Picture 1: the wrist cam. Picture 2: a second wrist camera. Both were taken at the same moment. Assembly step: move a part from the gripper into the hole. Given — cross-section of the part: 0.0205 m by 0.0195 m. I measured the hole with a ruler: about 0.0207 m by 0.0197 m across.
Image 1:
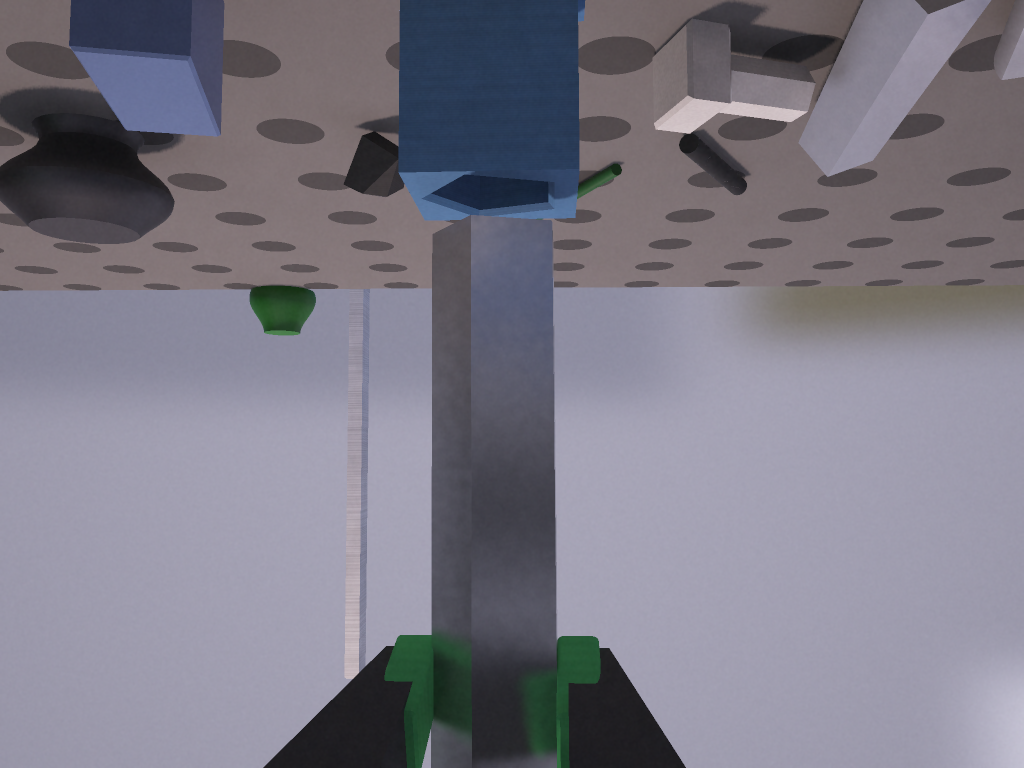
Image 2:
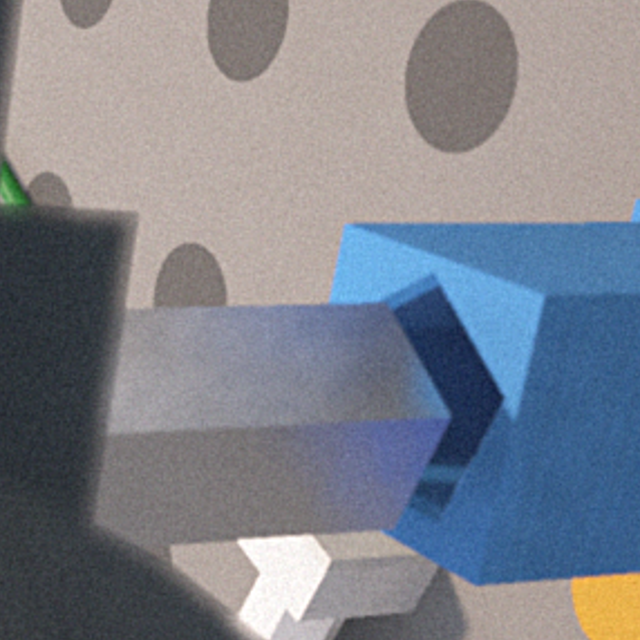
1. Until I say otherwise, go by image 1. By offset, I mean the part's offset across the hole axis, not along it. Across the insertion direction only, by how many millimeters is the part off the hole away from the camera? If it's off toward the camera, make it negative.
-2.4 mm
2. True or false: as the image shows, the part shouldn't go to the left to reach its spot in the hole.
False
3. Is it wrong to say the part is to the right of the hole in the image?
No
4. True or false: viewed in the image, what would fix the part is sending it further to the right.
False
